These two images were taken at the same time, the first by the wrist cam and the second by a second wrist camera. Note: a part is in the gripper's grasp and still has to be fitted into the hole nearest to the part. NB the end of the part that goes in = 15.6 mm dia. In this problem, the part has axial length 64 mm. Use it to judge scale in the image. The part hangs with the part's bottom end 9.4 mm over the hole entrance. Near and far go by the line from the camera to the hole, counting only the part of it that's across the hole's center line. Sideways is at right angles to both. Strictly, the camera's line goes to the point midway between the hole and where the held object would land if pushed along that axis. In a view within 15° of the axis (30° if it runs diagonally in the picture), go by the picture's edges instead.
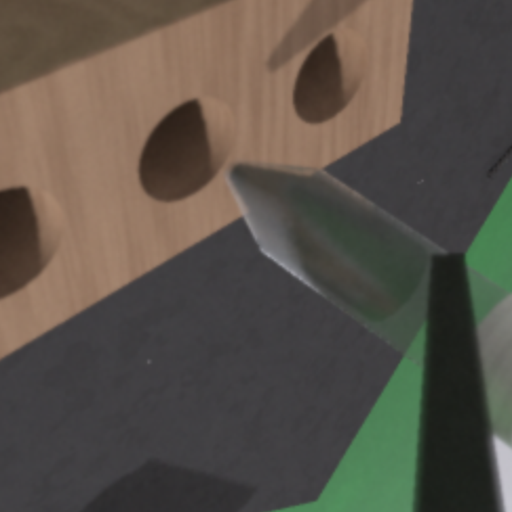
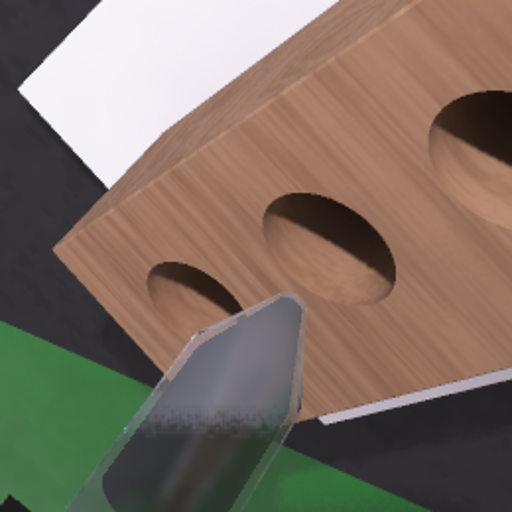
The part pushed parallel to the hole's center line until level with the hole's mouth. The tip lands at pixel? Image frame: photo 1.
(195,143)
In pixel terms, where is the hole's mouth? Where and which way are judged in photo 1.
(188,150)
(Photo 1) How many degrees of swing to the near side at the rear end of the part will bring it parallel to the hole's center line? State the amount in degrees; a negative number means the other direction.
0
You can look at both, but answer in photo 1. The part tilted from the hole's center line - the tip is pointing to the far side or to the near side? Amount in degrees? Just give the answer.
0 degrees
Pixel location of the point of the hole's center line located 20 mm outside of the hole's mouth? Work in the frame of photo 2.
(258,351)
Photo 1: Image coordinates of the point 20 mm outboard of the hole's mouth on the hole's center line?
(272,209)
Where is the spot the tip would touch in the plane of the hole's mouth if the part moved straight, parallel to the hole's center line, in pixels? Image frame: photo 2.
(323,257)
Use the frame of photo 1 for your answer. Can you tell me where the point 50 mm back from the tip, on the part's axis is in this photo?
(476,338)
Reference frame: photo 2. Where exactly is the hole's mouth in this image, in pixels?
(326,250)
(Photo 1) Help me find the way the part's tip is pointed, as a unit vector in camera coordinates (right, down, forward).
[-0.77, -0.49, 0.42]
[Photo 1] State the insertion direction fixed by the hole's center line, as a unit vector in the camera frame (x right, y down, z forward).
[-0.77, -0.49, 0.42]
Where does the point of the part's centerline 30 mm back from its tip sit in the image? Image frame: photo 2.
(176,478)
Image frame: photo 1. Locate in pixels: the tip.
(234,170)
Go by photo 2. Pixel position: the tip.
(293,302)
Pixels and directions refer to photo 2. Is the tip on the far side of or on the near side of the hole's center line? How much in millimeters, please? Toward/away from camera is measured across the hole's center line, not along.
Far side, 2 mm
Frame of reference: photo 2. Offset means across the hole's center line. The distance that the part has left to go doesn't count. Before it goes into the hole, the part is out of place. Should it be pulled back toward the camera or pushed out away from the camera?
Pulled back
